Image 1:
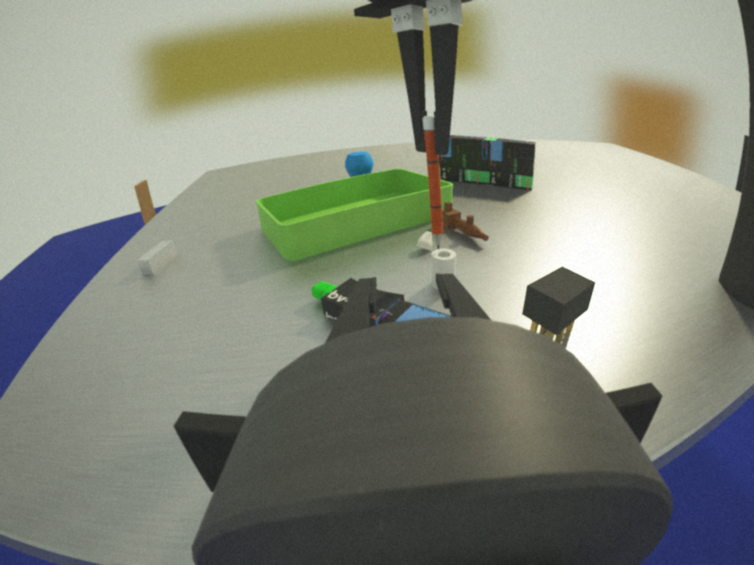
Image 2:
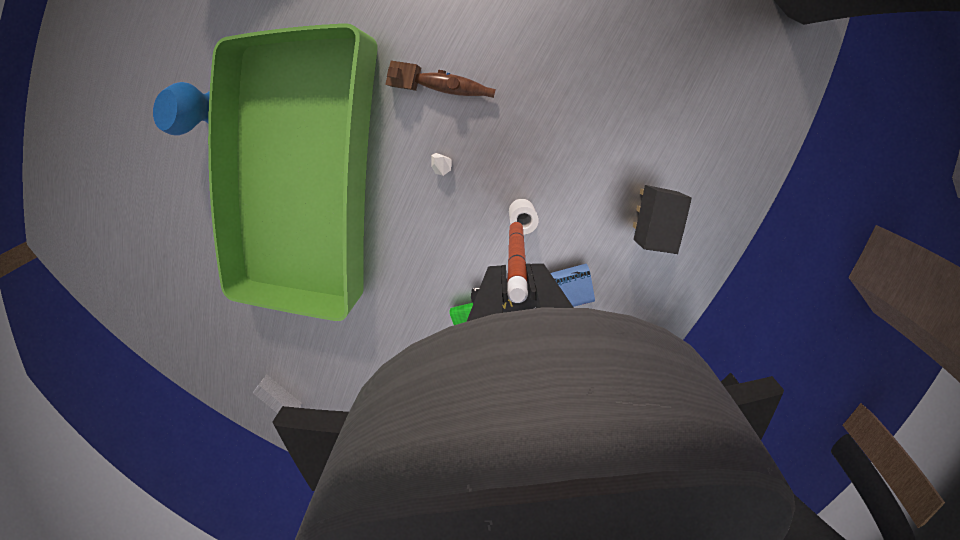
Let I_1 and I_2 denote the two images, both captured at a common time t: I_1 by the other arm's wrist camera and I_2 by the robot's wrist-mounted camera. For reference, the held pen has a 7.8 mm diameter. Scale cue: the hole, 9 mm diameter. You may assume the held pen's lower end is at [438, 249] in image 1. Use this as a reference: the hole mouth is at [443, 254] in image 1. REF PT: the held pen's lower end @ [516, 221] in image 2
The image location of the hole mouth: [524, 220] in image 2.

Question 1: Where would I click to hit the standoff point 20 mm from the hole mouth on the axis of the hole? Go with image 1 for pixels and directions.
[444, 227]
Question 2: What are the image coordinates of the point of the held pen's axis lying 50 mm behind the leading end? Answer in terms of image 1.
[434, 179]
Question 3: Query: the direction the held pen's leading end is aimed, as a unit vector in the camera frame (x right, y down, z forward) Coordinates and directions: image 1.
[0.12, 0.86, 0.49]
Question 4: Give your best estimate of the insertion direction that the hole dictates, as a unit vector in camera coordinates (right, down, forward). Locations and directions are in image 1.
[0.07, 0.86, 0.51]
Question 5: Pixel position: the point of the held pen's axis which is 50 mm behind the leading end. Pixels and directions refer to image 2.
[516, 253]
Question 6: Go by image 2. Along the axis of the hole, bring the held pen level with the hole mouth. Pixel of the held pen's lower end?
[515, 220]
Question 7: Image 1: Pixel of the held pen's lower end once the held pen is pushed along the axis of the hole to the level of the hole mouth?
[438, 251]
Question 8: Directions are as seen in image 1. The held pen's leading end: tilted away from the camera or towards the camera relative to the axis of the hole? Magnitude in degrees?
0 degrees
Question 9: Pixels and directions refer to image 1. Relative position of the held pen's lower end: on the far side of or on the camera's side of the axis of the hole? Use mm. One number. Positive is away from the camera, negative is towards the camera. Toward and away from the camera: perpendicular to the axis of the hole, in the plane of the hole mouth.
3
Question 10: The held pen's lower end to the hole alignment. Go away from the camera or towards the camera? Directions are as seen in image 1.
towards
